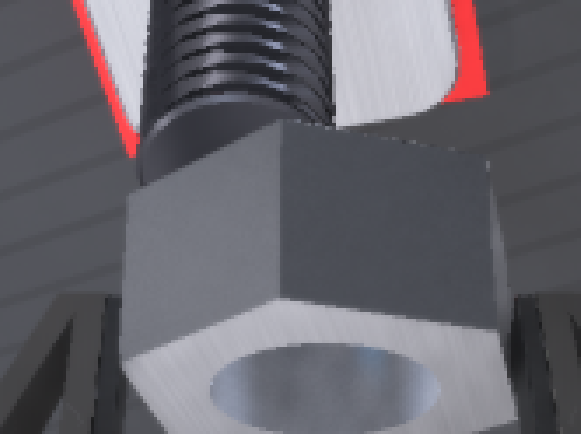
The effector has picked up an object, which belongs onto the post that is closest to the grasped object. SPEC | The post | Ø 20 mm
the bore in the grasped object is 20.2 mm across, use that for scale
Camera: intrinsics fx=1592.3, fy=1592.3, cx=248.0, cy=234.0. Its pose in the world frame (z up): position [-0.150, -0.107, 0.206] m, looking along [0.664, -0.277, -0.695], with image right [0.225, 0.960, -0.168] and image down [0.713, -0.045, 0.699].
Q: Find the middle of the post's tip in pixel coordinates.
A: (236, 174)
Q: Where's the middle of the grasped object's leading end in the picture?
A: (323, 224)
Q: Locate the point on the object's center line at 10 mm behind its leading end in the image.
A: (323, 320)
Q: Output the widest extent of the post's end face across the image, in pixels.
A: 186
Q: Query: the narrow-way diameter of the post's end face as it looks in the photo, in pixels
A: 140
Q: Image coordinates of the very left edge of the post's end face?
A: (143, 175)
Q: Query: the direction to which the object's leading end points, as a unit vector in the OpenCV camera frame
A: [0.02, -0.87, 0.49]
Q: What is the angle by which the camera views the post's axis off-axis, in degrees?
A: 41
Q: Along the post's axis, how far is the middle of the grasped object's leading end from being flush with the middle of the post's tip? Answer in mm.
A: 7.9 mm
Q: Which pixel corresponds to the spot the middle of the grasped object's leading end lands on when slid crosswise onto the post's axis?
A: (234, 230)
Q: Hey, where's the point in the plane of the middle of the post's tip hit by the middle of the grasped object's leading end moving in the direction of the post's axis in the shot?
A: (321, 168)
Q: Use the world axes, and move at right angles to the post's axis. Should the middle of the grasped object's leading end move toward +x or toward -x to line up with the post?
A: -x
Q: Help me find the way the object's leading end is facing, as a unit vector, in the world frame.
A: [-0.29, -0.08, -0.95]
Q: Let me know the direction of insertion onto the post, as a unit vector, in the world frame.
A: [0.00, -0.16, -0.99]
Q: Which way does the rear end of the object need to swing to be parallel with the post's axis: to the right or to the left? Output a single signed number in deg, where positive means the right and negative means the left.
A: 1
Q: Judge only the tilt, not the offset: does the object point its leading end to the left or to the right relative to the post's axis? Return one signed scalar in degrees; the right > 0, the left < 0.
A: 1
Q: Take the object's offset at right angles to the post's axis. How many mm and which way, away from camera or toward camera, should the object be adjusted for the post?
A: 0.7 mm away from the camera.
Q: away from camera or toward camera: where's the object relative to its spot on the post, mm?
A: toward camera, 0.7 mm
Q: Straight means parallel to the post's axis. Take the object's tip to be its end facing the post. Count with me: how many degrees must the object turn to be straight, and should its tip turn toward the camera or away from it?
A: 18 degrees, away from the camera.
